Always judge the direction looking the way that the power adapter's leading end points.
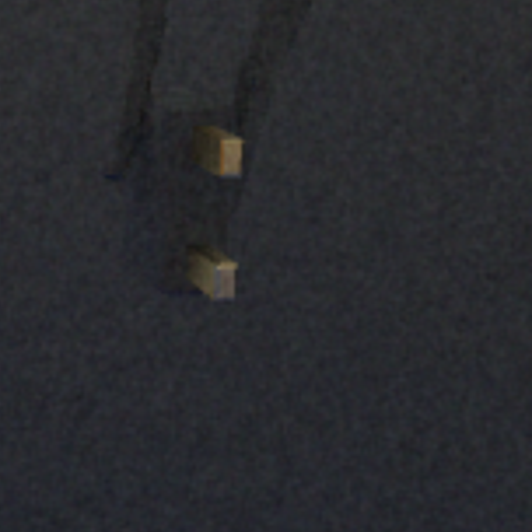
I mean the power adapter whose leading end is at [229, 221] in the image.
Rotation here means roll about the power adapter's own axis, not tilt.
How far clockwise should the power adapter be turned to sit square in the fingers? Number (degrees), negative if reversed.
-19
